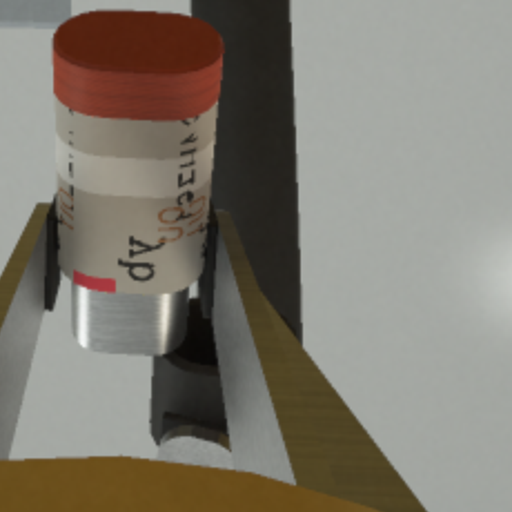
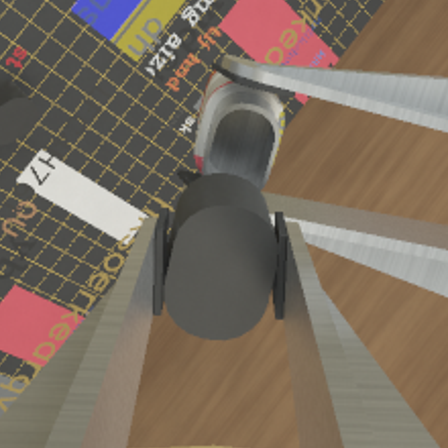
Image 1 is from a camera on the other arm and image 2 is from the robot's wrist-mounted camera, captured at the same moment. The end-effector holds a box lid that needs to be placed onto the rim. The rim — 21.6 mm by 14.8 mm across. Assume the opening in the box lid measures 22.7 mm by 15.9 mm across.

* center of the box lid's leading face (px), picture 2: [217, 232]
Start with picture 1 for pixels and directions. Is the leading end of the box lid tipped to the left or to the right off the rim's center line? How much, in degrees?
0°
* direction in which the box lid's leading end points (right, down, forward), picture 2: [-0.04, -0.17, 0.98]
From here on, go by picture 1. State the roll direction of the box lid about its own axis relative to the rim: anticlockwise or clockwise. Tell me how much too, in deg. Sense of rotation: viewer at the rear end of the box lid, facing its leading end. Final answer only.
3° anticlockwise
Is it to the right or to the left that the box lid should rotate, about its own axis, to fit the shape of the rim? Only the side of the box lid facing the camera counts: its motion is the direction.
right
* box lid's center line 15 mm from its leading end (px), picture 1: [220, 392]
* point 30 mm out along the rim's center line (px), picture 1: [125, 431]
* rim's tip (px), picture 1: [129, 324]
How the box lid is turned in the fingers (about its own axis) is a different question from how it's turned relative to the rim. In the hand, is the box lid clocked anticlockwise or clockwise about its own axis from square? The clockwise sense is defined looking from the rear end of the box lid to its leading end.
clockwise
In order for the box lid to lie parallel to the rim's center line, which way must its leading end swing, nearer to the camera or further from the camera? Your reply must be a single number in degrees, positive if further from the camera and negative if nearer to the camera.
-2
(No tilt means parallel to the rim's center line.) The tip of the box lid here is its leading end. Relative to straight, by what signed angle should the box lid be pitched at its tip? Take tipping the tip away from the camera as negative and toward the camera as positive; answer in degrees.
+2°
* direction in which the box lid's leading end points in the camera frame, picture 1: [0.03, -0.88, -0.47]
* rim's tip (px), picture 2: [240, 152]
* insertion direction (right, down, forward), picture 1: [0.03, -0.87, -0.50]
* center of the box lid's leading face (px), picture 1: [226, 335]
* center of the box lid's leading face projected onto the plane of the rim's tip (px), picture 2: [217, 230]
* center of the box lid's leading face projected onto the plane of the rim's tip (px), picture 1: [226, 330]
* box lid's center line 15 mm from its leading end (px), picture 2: [219, 256]
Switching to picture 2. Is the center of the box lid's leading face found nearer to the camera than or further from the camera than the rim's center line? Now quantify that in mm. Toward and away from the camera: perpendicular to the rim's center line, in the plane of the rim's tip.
17.5 mm further
